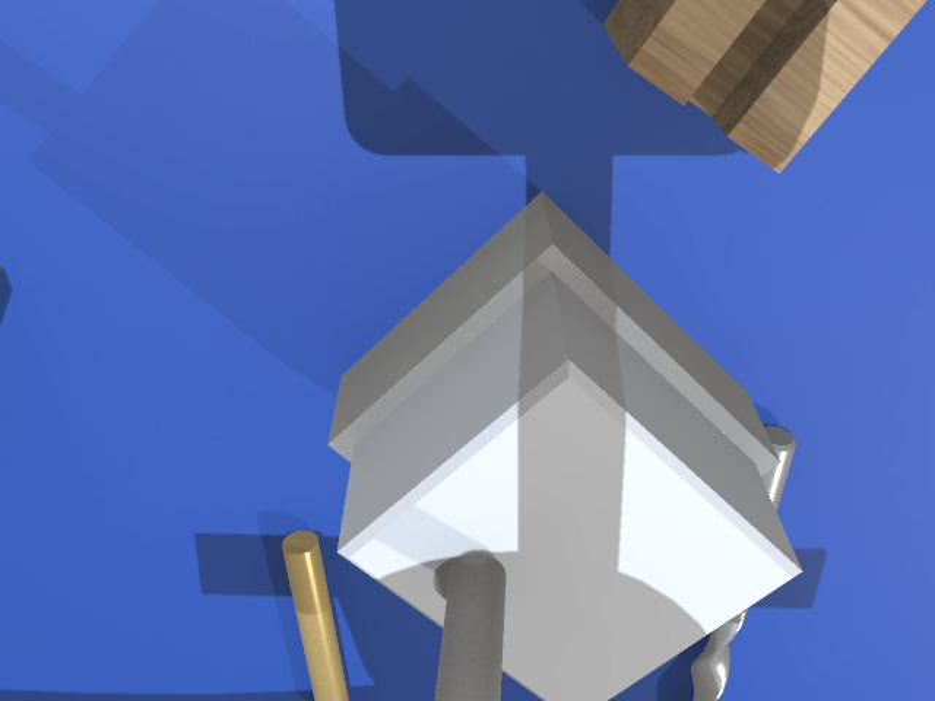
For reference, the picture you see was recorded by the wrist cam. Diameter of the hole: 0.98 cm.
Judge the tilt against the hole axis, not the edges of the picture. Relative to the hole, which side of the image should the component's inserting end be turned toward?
Left
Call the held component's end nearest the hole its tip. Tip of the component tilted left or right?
Right
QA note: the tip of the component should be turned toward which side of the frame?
Left
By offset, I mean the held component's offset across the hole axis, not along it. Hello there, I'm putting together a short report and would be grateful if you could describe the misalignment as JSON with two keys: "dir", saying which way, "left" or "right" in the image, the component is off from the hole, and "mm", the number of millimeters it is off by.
{"dir": "right", "mm": 2.3}
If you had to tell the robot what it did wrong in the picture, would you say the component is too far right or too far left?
I'd say it's too far right.
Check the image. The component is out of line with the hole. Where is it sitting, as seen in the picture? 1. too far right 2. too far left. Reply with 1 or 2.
1
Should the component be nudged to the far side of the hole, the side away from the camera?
Yes
